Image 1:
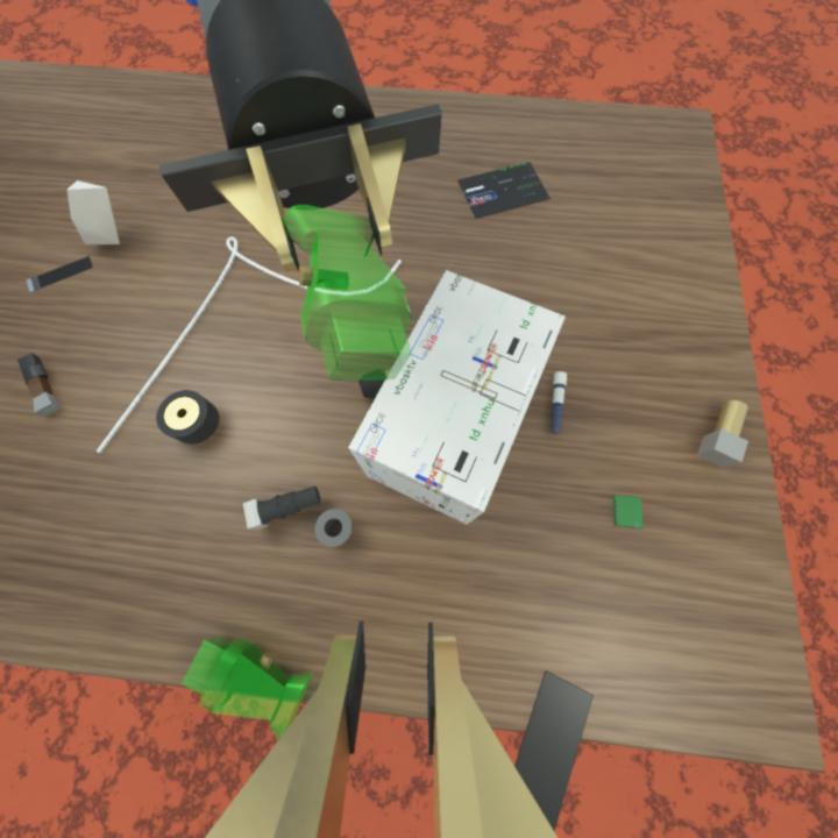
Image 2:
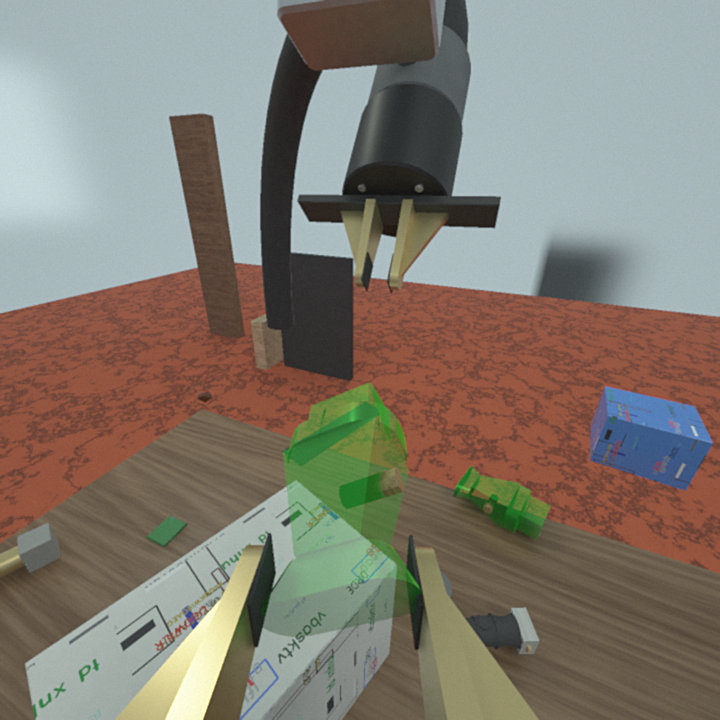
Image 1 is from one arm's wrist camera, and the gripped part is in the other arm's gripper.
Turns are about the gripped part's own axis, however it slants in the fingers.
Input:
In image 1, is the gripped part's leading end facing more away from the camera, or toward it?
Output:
toward

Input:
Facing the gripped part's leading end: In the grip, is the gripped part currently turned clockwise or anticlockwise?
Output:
clockwise

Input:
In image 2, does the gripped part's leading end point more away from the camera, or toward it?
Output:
away

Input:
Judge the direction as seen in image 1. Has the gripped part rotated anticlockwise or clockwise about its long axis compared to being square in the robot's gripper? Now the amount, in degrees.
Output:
27° clockwise

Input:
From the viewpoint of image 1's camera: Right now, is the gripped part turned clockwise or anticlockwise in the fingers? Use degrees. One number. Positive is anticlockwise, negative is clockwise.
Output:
-27

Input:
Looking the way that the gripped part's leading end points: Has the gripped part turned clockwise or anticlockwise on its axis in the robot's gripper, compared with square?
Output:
anticlockwise
